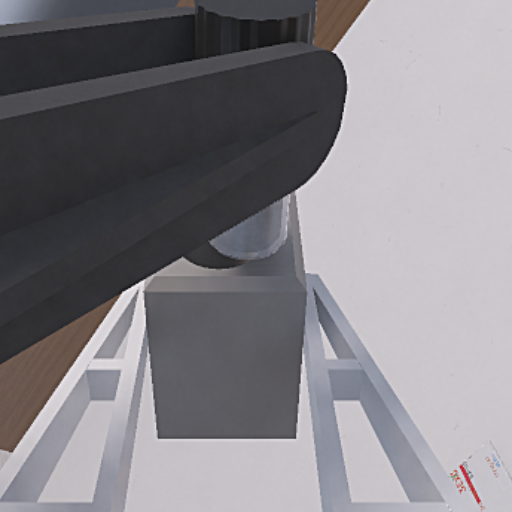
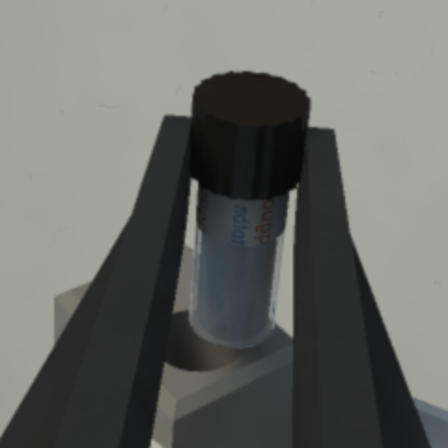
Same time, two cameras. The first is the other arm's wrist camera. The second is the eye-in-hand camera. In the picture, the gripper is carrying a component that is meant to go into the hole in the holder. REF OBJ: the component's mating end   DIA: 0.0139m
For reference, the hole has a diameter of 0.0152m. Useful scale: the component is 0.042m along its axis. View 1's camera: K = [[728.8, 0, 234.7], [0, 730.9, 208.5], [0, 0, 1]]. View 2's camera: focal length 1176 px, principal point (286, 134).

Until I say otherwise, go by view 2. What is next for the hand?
Swing the component's back end 2° closer to the camera, pivoting on its tip. Shift the component 5 mm left and 1 mm closer to the camera. Then push it straight in.
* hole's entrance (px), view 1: (219, 241)
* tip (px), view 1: (246, 237)
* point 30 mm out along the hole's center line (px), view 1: (217, 87)
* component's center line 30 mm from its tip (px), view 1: (252, 75)
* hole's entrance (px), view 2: (197, 339)
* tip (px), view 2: (231, 324)
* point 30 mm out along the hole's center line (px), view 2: (207, 186)
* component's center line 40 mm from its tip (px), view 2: (251, 107)
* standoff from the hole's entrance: 3 mm
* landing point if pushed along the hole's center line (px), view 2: (230, 338)
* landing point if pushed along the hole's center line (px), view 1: (245, 251)
